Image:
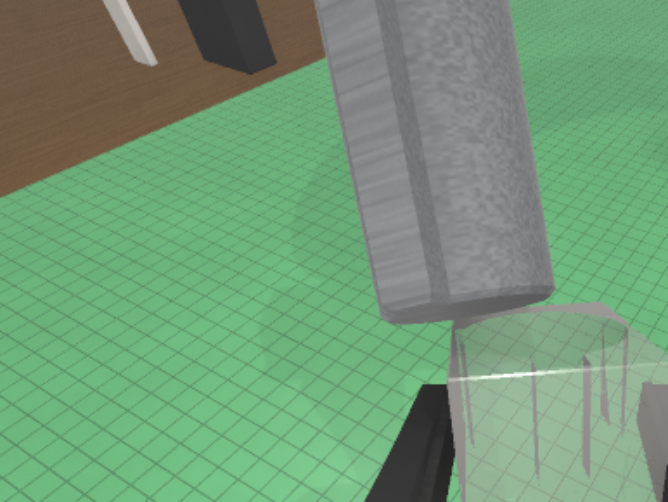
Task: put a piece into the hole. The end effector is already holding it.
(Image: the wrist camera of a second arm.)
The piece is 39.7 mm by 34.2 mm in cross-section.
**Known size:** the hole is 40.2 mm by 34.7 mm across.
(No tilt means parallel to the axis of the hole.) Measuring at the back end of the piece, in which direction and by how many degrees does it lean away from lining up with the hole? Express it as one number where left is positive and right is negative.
+7°

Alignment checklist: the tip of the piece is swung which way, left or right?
right

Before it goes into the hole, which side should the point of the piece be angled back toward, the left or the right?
It should be angled back toward the left.

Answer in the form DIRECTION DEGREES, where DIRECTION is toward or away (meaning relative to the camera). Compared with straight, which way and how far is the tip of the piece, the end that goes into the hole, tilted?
toward 18

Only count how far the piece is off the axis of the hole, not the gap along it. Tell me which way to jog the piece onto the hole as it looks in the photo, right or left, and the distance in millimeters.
Right, 14 millimeters

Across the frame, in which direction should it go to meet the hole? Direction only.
right

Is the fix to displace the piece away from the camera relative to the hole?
Yes
